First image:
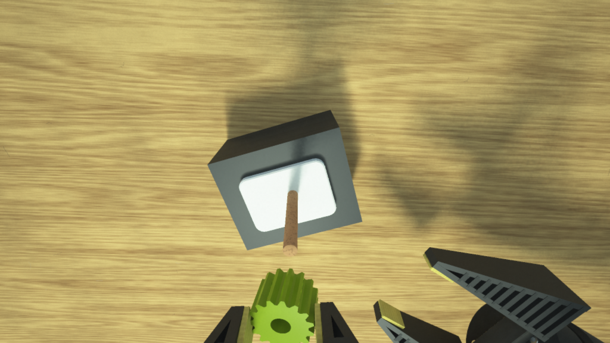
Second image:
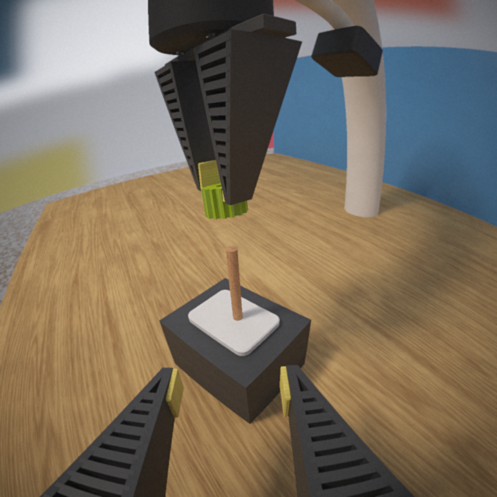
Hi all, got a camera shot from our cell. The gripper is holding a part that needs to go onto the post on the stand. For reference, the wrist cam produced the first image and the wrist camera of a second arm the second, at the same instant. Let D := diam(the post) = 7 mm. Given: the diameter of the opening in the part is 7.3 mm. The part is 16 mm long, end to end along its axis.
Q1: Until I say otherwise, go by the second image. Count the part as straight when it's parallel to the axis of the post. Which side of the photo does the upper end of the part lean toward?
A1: The left.
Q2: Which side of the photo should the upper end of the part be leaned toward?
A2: The right.
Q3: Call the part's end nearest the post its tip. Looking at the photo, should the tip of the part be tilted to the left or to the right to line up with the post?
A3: To the left.
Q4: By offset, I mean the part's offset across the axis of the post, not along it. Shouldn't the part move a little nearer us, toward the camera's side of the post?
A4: No
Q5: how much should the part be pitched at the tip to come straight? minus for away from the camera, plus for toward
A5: -8.2°
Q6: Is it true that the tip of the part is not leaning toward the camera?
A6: No
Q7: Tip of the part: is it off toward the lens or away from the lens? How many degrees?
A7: Toward the lens, 8.2°
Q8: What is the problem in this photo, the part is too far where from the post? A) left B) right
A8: A
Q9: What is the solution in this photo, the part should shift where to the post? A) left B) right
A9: B
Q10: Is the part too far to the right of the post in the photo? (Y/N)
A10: N
